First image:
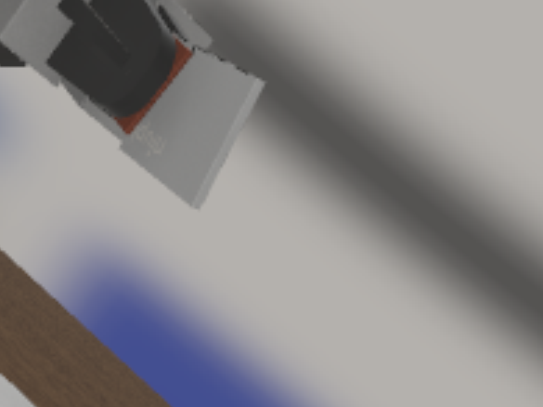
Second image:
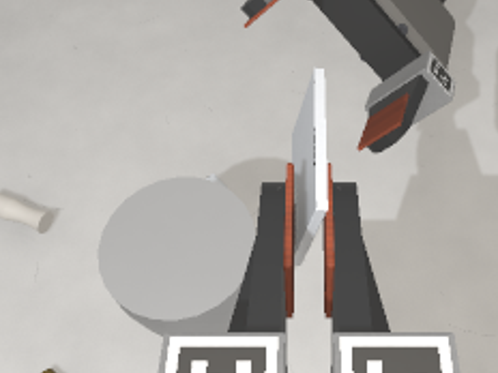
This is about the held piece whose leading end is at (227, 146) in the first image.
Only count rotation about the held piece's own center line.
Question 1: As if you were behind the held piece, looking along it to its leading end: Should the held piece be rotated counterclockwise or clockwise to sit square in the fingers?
Counterclockwise
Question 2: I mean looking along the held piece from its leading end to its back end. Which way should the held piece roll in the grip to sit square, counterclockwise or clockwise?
Clockwise
